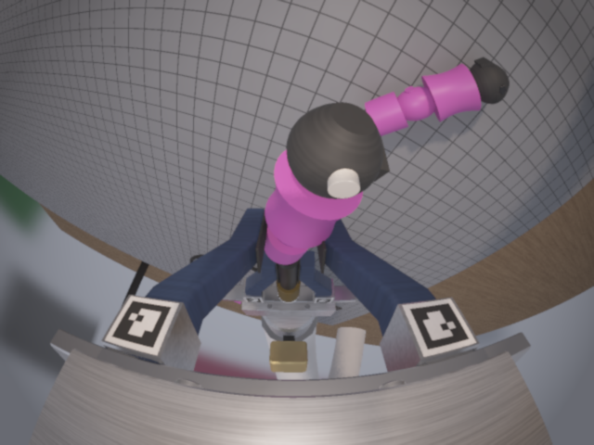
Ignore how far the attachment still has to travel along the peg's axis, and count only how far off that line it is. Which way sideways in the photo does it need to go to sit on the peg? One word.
right
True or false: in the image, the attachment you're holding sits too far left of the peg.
True
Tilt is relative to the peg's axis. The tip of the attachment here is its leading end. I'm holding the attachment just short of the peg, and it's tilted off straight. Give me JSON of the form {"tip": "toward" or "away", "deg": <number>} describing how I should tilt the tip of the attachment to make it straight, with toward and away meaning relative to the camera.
{"tip": "toward", "deg": 9}
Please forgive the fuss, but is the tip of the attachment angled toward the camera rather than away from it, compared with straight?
No
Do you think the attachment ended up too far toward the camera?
Yes
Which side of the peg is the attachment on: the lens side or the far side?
the lens side
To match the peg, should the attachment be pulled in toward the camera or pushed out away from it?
Pushed out
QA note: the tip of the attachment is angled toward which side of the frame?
Left
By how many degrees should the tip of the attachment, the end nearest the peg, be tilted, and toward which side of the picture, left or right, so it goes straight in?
11° to the right
